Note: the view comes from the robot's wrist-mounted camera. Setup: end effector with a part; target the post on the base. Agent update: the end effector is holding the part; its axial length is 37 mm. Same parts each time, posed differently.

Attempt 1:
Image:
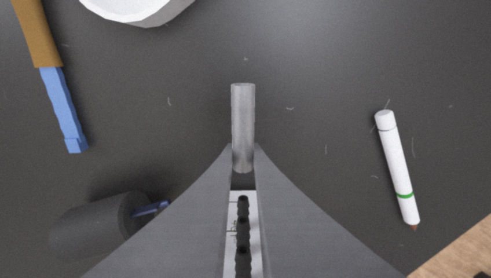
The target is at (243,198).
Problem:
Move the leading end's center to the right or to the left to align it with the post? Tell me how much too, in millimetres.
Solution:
0.0 mm
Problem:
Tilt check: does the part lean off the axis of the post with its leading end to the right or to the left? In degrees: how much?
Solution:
0°
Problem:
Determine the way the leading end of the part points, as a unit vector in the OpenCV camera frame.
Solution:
[0.00, 0.93, 0.37]

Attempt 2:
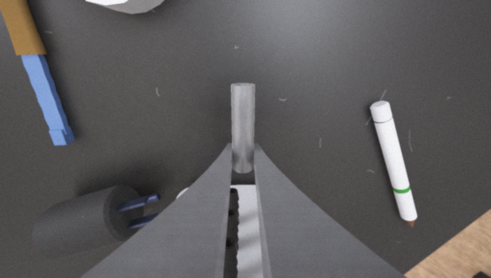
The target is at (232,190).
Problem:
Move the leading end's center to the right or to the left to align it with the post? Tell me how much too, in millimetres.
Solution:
Left, 5.1 mm
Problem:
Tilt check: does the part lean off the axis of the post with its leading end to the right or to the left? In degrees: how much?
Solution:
0°
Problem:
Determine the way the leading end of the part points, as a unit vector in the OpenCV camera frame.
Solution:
[0.00, 0.93, 0.37]

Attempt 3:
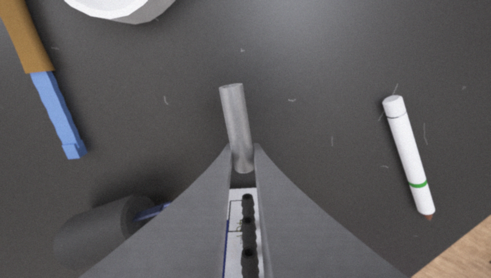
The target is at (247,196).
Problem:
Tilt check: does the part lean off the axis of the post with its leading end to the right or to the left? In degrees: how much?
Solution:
Right, 6°
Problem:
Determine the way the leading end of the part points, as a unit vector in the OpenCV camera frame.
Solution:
[0.16, 0.91, 0.38]
